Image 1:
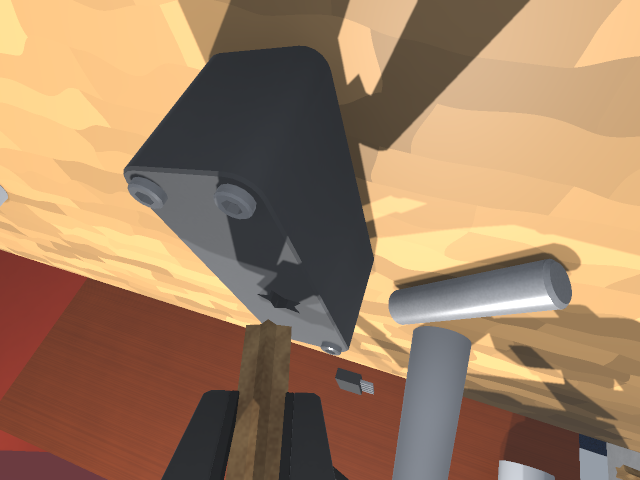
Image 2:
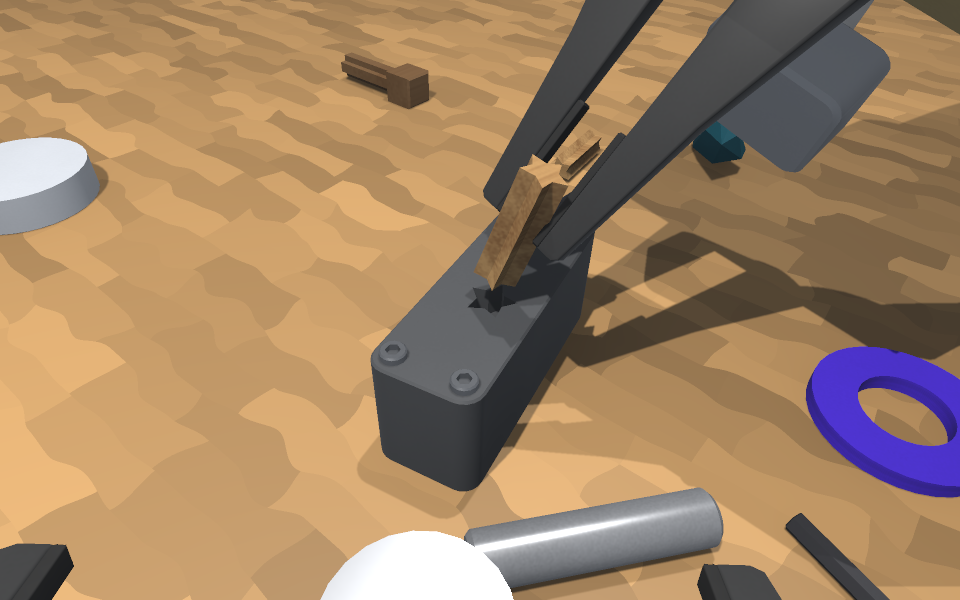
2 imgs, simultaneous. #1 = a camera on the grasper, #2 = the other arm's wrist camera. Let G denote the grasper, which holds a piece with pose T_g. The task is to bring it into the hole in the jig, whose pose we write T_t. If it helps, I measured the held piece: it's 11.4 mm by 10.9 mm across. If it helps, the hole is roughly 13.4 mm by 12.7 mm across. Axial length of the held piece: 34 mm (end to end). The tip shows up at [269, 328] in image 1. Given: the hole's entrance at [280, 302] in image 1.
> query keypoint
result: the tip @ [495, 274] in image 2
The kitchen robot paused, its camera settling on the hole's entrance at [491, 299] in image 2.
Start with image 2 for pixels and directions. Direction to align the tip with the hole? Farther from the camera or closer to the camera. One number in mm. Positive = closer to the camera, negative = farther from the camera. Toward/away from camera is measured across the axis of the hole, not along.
0.8

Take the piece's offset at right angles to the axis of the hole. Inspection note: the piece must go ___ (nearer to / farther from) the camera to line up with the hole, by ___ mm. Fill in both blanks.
Nearer to, 0.8 mm

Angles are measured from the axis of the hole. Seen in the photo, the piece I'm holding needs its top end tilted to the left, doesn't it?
Yes

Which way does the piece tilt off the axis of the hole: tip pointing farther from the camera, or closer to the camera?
Farther

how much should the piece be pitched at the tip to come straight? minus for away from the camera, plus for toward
+8°

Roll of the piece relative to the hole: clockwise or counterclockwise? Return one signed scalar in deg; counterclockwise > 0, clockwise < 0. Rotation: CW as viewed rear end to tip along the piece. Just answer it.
-17

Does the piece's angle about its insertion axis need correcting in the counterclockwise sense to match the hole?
Yes.
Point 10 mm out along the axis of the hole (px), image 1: [266, 337]
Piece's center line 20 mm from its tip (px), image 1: [261, 413]
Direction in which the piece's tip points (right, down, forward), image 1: [0.02, -0.82, 0.57]
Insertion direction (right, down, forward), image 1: [0.32, -0.82, 0.47]
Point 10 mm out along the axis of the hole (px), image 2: [492, 270]
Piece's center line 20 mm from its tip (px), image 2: [522, 218]
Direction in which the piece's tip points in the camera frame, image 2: [-0.30, 0.63, 0.72]
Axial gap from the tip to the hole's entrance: 8.0 mm
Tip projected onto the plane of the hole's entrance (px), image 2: [494, 298]
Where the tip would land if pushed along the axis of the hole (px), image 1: [280, 300]
